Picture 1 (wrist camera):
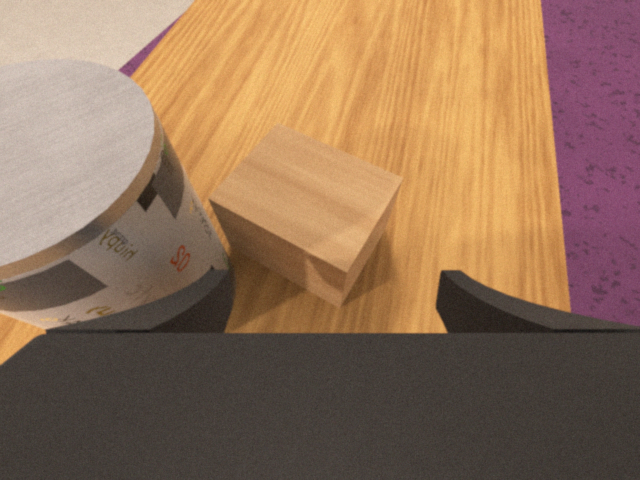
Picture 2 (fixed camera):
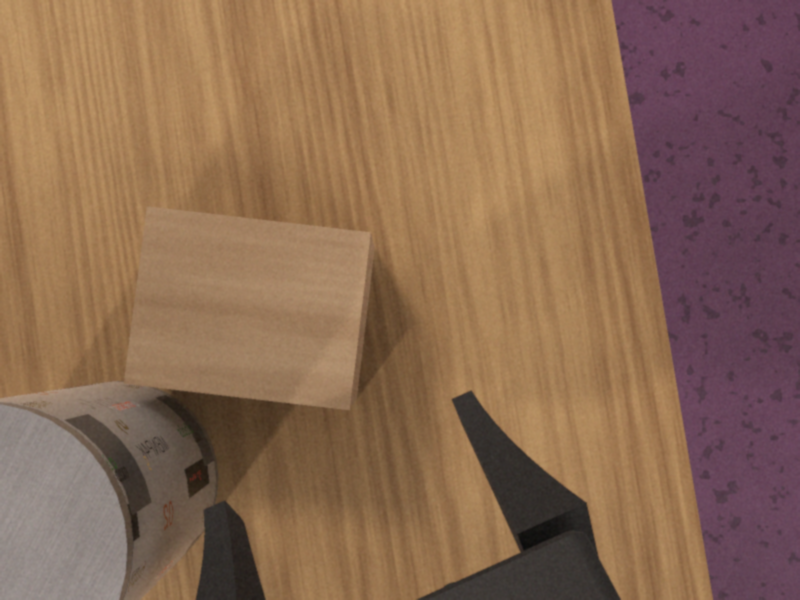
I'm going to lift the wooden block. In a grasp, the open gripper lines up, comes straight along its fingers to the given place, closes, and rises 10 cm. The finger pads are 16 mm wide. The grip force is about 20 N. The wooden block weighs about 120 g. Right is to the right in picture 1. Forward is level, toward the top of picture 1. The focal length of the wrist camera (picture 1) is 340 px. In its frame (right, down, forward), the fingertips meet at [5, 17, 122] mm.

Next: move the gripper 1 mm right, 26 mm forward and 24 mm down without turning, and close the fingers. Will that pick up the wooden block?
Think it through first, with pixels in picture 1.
Open fingertips: [252, 252] and [415, 252]
Their height above the table: 38 mm
Way in: clear.
The fingers overlap it by 16 mm from their tips.
They meet a corner or a slope.
That's too steep for friction to hold.
Answer: No.

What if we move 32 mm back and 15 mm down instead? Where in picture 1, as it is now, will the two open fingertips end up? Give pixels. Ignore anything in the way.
[228, 391] and [439, 391]

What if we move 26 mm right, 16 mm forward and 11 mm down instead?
[306, 261] and [486, 262]
